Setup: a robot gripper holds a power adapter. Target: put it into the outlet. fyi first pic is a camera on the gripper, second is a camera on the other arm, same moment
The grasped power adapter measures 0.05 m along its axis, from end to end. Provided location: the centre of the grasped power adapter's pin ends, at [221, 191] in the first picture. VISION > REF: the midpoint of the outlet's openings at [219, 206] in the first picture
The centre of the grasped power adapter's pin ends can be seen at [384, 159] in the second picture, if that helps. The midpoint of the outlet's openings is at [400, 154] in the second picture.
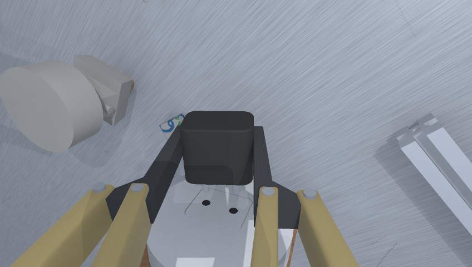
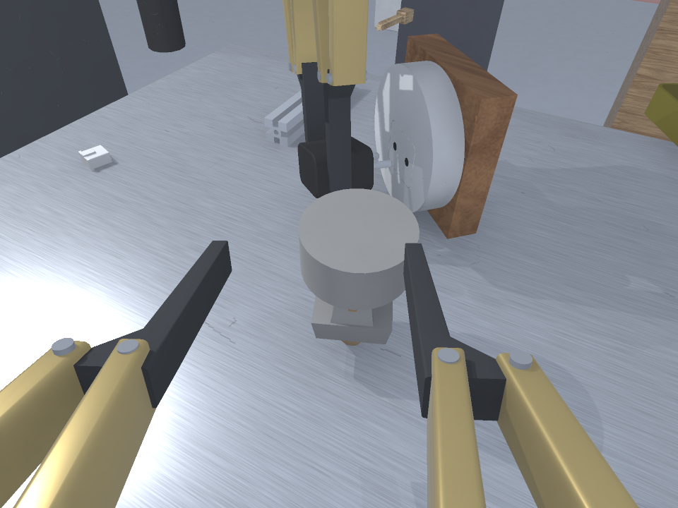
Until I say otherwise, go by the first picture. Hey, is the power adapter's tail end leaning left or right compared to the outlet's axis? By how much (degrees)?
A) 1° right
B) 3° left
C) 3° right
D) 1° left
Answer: B

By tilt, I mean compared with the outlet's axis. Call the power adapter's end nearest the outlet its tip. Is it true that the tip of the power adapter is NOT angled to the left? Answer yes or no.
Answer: yes

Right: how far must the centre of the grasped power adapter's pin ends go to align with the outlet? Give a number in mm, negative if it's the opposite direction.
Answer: -1

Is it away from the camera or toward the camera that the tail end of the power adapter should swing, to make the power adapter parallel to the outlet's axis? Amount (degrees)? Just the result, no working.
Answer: Away, 1°

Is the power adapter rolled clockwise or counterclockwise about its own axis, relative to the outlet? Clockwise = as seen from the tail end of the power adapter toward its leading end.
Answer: Counterclockwise

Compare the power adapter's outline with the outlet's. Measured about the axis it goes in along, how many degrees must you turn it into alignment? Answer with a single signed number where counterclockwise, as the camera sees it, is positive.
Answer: -17 degrees

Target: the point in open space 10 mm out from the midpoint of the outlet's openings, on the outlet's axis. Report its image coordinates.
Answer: [219, 194]

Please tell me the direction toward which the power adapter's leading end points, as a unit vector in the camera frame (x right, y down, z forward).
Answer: [0.02, 0.89, 0.46]

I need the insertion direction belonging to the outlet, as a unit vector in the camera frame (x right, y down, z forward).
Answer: [-0.03, 0.90, 0.44]

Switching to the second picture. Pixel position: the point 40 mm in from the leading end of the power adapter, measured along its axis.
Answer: [322, 167]

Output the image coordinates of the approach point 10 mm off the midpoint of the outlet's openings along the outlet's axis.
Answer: [385, 156]

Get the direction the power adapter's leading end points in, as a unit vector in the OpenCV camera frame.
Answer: [0.95, -0.18, 0.27]

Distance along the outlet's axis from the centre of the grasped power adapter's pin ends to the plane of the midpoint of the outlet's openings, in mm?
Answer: 11 mm

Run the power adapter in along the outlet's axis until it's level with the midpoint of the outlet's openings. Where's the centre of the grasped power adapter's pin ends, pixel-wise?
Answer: [400, 157]

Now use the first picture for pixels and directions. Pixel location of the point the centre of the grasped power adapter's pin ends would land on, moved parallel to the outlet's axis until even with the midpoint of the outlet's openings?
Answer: [221, 204]
